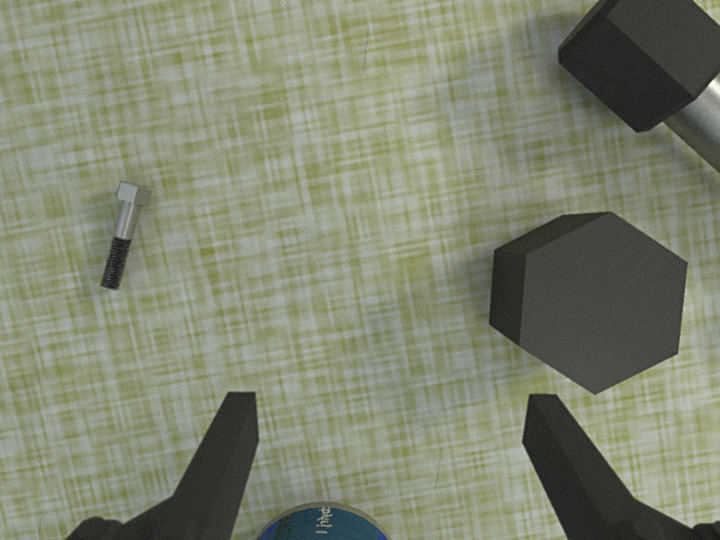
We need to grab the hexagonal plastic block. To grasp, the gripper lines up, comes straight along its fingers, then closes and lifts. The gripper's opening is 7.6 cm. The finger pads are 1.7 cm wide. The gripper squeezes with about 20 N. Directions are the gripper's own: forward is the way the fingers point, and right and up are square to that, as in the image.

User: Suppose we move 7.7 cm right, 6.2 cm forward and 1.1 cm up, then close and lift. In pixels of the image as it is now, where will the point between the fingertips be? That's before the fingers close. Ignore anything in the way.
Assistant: (575, 299)

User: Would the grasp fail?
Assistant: No

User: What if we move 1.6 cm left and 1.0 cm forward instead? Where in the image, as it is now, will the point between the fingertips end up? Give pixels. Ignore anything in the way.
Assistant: (336, 397)

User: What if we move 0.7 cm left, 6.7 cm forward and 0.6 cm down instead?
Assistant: (365, 328)

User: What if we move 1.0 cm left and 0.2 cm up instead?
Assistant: (358, 410)

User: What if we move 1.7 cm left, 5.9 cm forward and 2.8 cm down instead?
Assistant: (340, 384)
